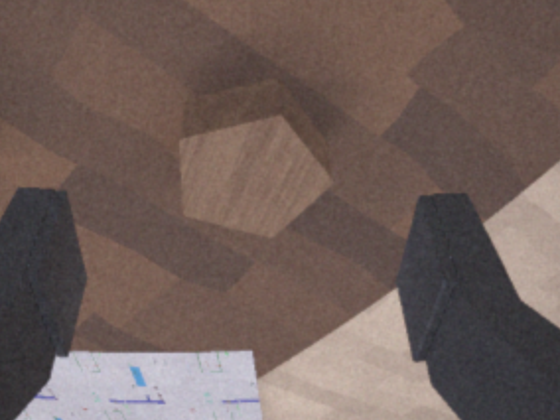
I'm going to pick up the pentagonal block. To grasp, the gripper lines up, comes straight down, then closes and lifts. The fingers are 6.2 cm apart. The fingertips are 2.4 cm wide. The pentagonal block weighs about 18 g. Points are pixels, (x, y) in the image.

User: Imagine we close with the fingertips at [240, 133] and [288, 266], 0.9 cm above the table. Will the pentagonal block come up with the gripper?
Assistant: No
